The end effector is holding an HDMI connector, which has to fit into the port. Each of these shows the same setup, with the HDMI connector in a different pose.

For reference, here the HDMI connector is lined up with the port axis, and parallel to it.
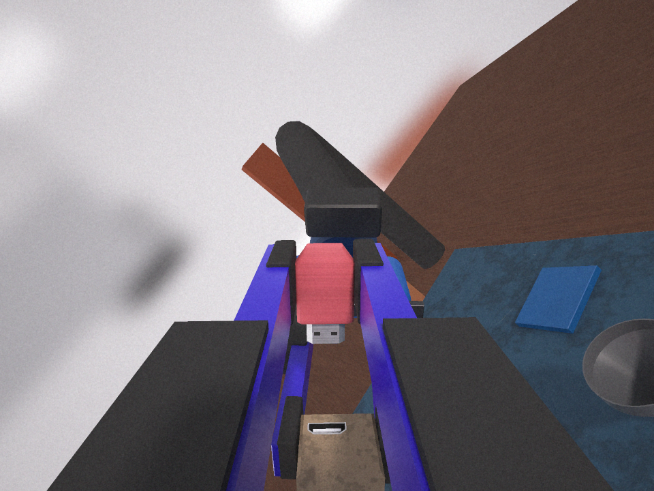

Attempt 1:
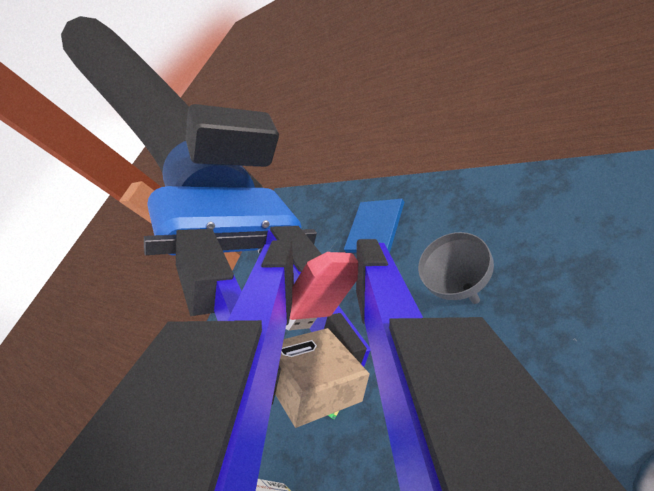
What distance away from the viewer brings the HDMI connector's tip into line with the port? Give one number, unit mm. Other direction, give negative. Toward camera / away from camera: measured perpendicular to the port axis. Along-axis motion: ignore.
2
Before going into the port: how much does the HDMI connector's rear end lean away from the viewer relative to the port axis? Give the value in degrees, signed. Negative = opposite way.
-11
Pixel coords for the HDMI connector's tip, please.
(297, 324)
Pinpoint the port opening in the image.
(299, 348)
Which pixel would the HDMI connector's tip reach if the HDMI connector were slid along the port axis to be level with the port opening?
(293, 350)
